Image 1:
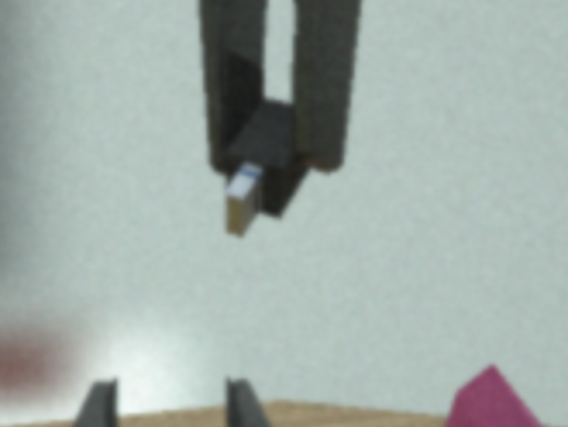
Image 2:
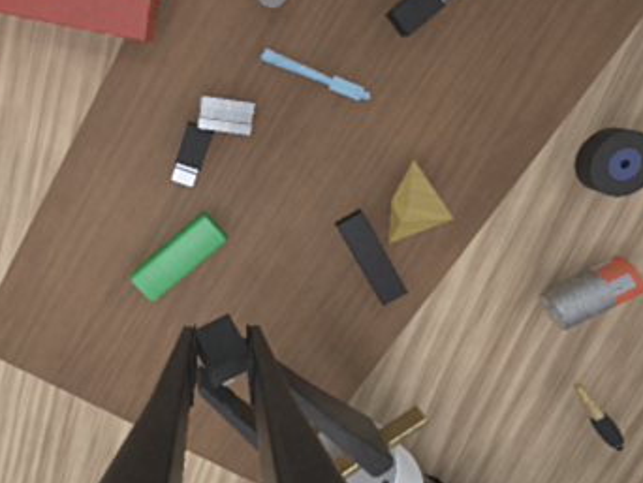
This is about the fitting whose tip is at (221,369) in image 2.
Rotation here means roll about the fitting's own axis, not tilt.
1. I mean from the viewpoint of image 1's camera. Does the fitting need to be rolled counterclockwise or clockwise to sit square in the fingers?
counterclockwise

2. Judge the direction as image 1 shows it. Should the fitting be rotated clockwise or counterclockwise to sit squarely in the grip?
counterclockwise

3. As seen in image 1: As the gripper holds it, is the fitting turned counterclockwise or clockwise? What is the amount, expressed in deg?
27.4 degrees clockwise

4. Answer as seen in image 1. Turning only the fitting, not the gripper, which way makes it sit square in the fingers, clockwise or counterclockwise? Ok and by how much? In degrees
27.4 degrees counterclockwise

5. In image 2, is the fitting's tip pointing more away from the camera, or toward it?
away
